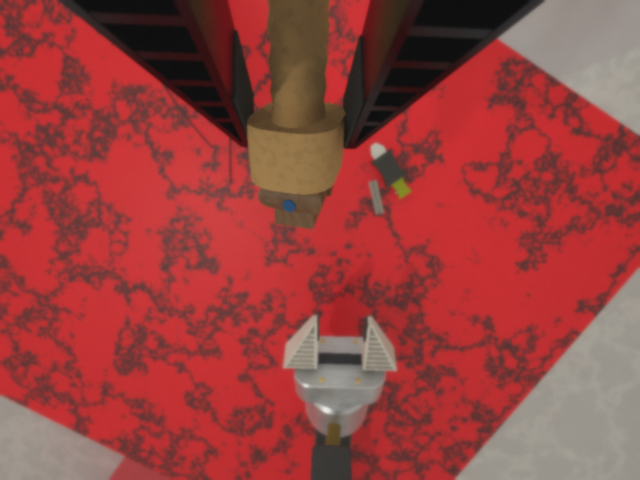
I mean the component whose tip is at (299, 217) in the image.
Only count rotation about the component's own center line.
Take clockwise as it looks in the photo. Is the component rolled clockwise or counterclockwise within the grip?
clockwise
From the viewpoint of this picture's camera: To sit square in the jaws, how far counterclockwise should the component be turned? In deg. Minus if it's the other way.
15
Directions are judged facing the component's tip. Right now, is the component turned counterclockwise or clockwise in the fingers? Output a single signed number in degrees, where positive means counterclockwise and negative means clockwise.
15
